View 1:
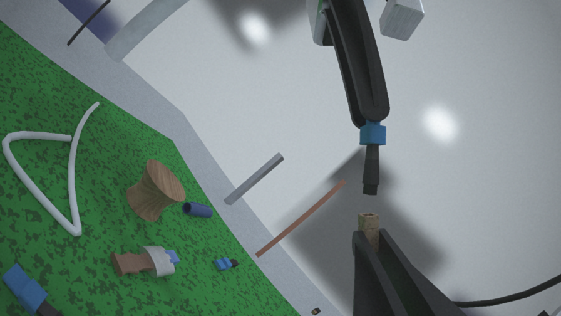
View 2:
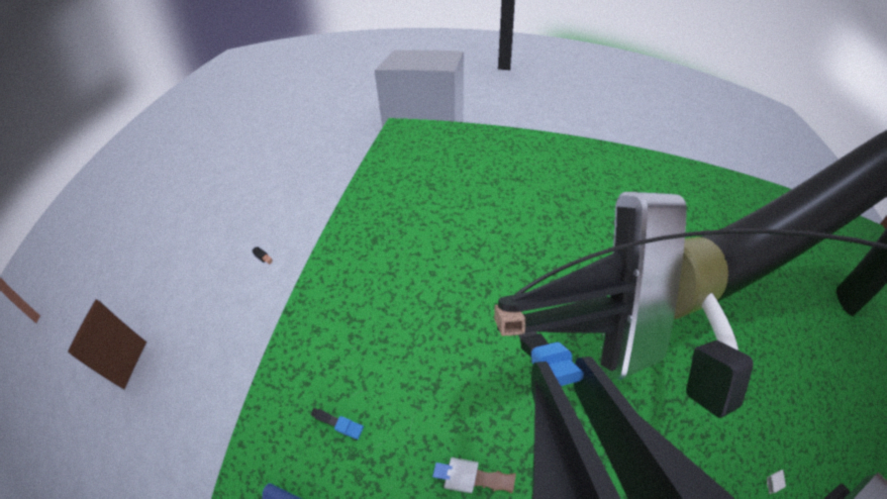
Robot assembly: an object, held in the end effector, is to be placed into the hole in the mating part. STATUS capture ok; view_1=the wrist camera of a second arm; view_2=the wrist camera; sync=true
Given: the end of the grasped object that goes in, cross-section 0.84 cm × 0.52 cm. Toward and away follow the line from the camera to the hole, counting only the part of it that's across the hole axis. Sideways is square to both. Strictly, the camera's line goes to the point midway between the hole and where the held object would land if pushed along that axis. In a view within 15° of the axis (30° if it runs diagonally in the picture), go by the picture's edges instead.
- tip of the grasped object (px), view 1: (369, 194)
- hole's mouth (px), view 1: (368, 214)
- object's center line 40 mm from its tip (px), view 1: (372, 126)
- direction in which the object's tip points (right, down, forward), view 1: [-0.07, 1.00, -0.04]
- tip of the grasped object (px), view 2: (527, 337)
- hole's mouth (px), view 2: (513, 327)
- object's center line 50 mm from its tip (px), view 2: (566, 378)
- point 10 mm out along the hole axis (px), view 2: (517, 335)
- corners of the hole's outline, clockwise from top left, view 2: (504, 322), (522, 321), (521, 331), (504, 333)
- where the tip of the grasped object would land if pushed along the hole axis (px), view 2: (521, 327)
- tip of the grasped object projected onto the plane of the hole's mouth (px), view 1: (369, 215)

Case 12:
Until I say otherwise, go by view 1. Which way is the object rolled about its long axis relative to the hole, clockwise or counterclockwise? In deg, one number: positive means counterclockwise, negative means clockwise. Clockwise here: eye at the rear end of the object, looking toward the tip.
7

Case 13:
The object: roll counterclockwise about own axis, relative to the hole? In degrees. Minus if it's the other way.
7

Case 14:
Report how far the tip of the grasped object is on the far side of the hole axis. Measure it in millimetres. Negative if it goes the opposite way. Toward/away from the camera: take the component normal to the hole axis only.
-4.4

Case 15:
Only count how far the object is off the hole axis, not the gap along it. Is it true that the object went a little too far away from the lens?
No

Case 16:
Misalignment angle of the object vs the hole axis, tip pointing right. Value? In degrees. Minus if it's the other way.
-7

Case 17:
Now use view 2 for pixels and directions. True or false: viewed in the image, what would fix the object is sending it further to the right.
False
